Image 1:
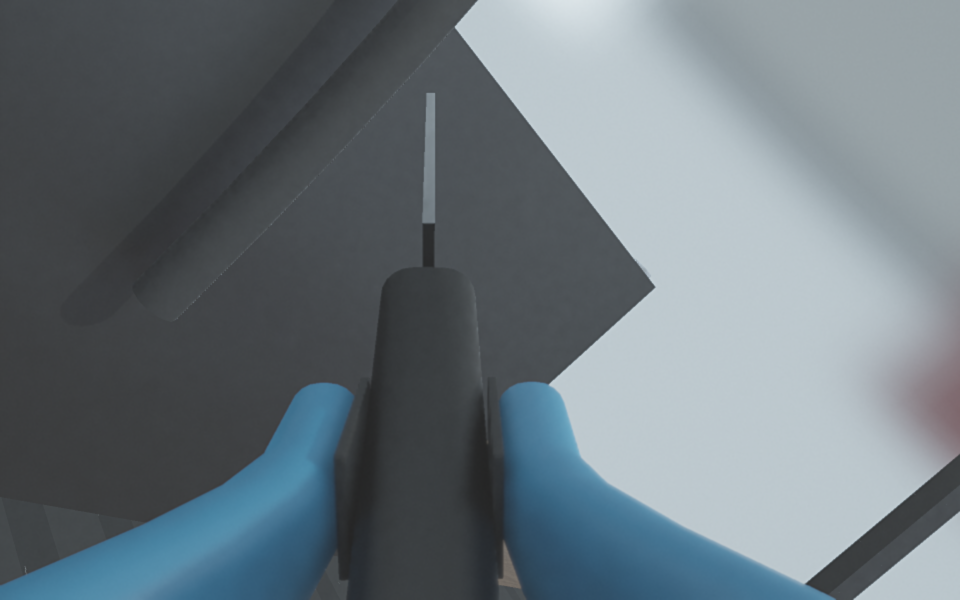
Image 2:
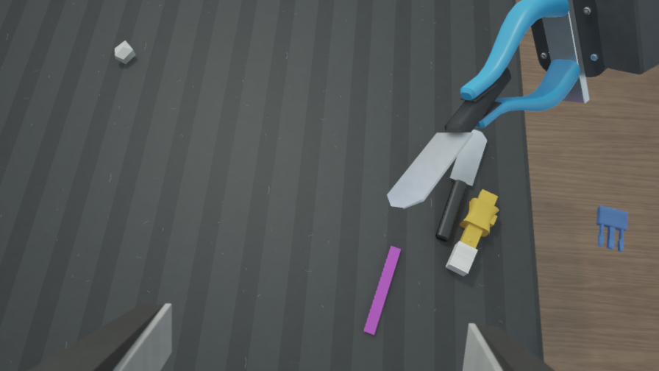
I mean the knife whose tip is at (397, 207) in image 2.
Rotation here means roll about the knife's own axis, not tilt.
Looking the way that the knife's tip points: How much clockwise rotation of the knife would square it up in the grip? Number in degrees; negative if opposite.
-1.6
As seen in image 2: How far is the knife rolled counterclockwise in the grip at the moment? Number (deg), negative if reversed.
1.6
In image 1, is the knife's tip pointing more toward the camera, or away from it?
Away
